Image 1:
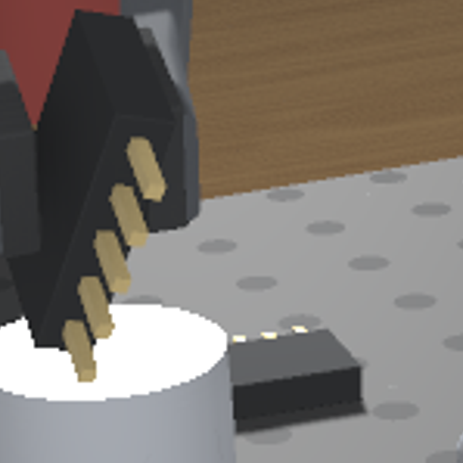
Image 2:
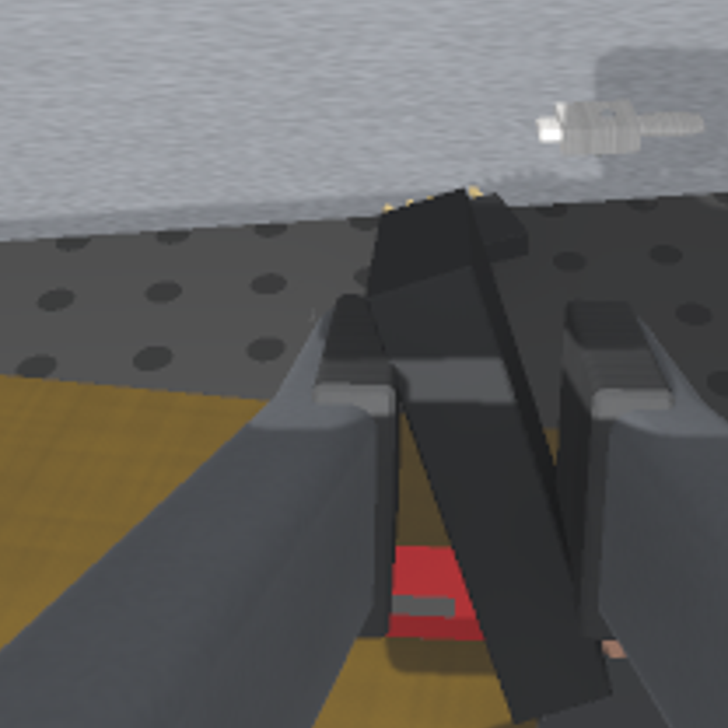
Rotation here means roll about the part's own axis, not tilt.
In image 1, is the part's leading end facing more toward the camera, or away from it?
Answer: toward
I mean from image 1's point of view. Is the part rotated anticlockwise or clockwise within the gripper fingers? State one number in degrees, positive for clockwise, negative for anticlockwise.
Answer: 19.5
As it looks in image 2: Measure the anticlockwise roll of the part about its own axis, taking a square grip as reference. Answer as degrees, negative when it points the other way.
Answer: 19.5
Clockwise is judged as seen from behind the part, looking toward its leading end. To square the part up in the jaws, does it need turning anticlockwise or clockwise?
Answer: clockwise
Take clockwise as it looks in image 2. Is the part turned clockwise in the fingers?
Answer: no
